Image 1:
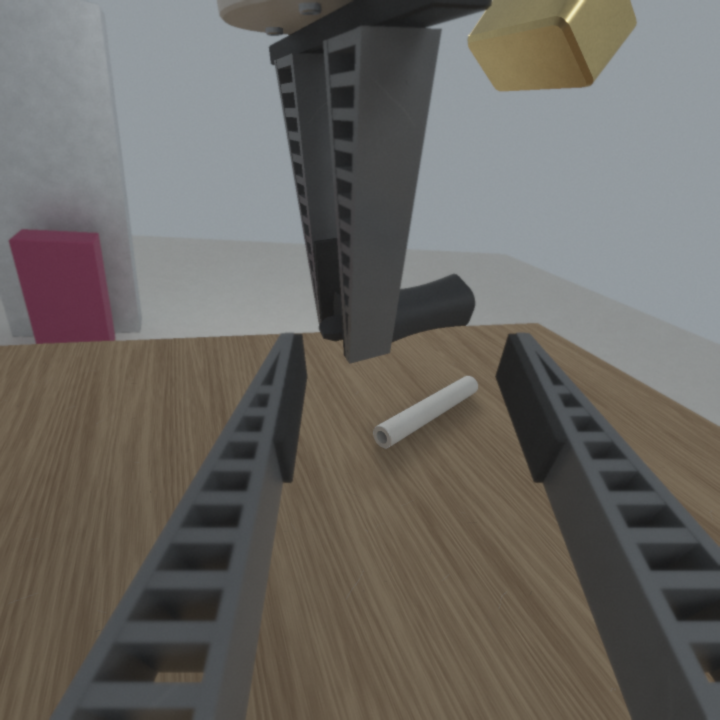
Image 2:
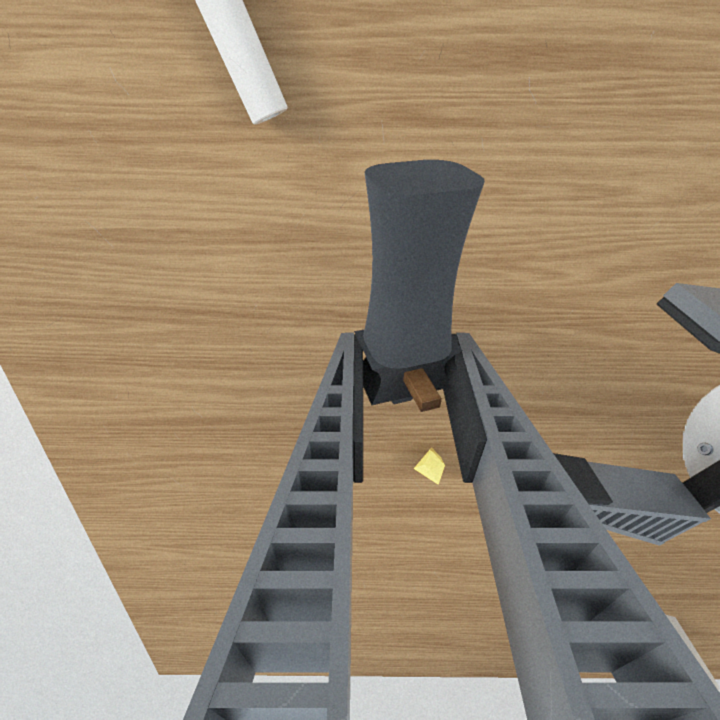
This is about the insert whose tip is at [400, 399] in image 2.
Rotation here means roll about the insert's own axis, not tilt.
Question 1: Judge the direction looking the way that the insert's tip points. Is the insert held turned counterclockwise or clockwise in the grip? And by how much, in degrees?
17° counterclockwise
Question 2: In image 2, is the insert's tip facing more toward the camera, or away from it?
away
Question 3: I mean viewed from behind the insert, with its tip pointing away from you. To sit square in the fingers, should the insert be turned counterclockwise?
no
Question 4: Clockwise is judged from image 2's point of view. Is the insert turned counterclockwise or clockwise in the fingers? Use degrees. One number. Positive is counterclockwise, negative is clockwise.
17
